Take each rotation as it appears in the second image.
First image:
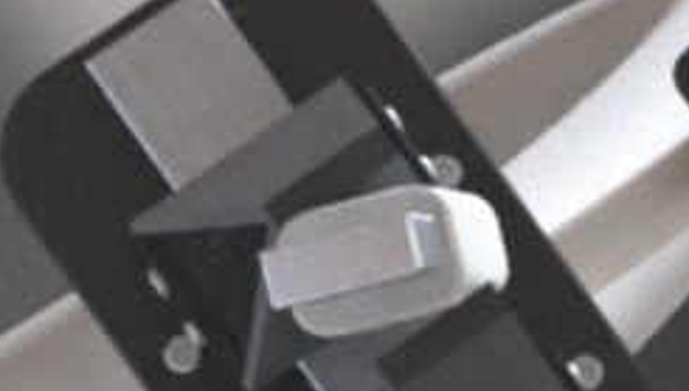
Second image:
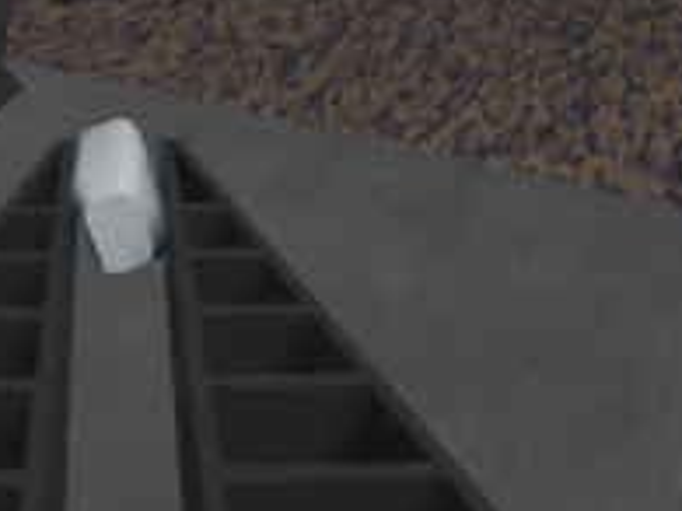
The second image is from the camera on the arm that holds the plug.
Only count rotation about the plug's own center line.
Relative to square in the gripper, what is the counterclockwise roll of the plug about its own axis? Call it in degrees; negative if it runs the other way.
+21
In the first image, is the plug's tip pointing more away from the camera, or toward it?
toward
